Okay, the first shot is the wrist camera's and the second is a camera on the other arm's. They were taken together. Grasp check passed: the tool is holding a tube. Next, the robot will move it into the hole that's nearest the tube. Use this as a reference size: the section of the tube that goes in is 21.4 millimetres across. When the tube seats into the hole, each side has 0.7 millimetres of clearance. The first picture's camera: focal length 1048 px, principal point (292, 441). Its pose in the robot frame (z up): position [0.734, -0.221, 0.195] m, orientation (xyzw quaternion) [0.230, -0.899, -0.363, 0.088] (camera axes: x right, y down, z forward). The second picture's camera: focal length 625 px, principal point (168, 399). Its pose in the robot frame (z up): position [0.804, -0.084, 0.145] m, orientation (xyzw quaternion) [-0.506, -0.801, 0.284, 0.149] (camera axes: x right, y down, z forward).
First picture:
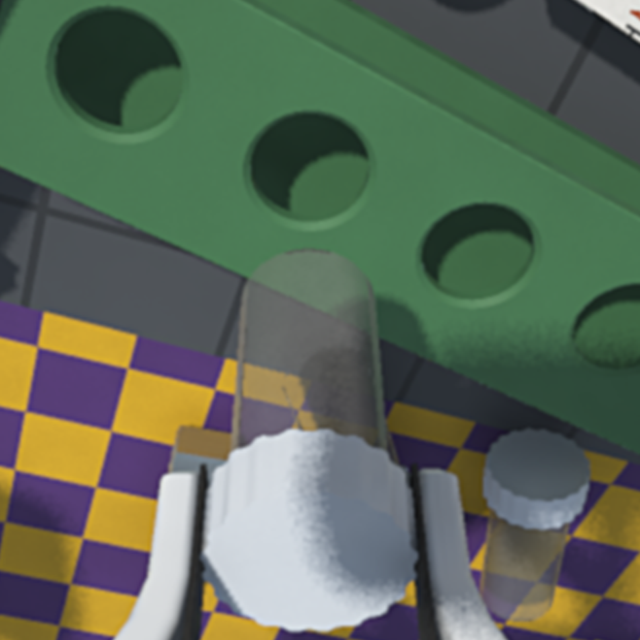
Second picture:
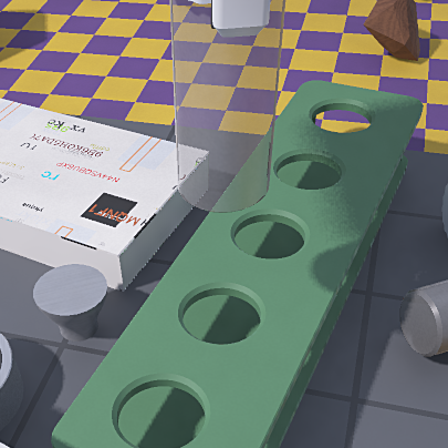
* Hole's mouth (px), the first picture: (309, 173)
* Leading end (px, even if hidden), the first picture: (308, 302)
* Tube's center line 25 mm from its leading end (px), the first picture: (308, 406)
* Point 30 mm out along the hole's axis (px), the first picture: (310, 264)
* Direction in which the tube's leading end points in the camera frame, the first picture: [0.01, -0.69, 0.72]
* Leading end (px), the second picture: (223, 187)
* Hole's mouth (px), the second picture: (221, 312)
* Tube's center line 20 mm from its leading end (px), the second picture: (225, 104)
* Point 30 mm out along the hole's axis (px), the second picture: (223, 226)
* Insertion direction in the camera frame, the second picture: [0.05, 0.61, 0.79]
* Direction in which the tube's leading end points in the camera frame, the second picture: [0.05, 0.61, 0.79]
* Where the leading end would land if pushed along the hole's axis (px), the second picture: (220, 312)
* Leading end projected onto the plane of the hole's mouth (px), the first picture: (307, 171)
